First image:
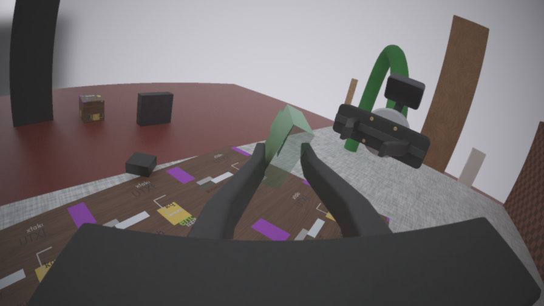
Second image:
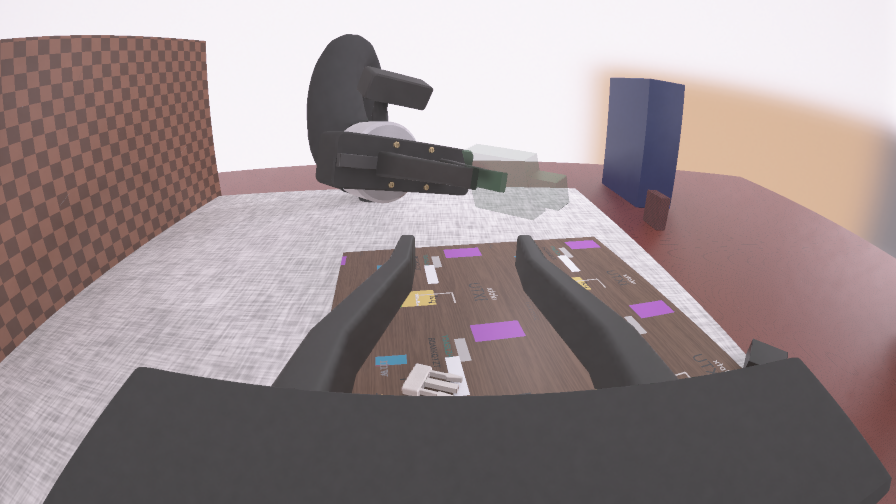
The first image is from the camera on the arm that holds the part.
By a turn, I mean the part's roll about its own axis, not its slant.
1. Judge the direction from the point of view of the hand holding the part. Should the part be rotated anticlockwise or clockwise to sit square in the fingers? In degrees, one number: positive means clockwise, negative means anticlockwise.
-29
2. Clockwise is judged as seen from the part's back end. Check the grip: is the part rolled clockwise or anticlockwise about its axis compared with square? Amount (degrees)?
29° clockwise
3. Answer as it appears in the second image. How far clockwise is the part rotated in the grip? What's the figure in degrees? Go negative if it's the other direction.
-29
